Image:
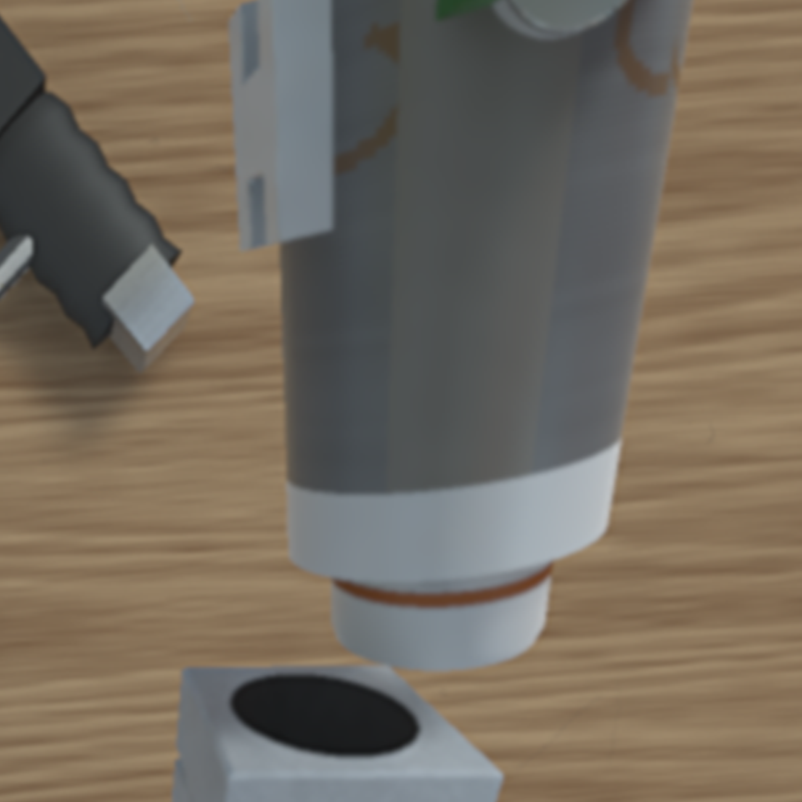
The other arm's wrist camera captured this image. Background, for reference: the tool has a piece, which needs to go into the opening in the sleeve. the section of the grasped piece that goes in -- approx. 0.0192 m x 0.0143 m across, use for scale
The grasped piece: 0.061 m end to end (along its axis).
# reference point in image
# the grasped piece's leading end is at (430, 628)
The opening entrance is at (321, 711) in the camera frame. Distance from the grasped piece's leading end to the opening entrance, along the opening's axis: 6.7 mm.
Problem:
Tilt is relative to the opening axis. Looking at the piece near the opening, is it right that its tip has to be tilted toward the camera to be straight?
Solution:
Yes
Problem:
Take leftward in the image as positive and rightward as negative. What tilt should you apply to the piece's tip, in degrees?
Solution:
9.3°
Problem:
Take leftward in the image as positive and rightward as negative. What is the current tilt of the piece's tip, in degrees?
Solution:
-9.3°
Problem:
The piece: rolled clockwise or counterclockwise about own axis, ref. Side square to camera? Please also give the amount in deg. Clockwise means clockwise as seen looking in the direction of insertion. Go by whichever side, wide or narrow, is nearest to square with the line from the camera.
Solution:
21.5° counterclockwise
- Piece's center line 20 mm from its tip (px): (450, 316)
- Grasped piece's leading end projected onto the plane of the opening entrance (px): (411, 711)
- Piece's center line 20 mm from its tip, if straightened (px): (504, 310)
